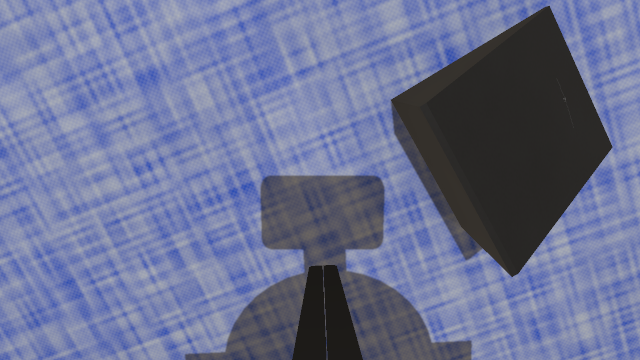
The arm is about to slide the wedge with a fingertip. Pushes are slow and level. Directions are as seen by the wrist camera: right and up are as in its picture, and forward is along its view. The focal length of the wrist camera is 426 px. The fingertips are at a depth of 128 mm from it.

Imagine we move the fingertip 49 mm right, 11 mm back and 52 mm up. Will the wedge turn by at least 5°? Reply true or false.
true

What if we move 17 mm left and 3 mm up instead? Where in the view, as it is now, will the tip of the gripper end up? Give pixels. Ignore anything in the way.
(266, 259)

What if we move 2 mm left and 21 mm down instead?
(316, 341)

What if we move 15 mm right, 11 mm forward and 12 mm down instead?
(368, 301)

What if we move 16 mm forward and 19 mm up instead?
(322, 205)

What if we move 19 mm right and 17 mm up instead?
(385, 216)

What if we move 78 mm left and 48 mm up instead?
(63, 112)

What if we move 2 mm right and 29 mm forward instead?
(329, 253)
